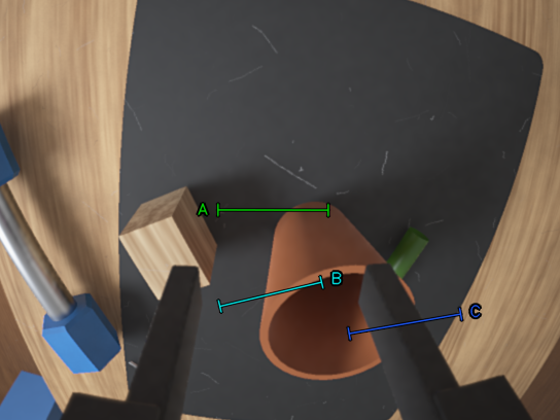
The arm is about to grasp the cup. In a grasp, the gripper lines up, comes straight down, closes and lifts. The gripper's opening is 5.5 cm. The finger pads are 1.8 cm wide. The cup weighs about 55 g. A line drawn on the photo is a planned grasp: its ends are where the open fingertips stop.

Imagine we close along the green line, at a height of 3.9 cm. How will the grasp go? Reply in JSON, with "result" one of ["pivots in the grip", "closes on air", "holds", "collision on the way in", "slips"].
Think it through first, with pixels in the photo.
Open fingertips: (218, 209) and (328, 210)
Way in: a finger hits the cup at (353, 272).
Answer: {"result": "collision on the way in"}
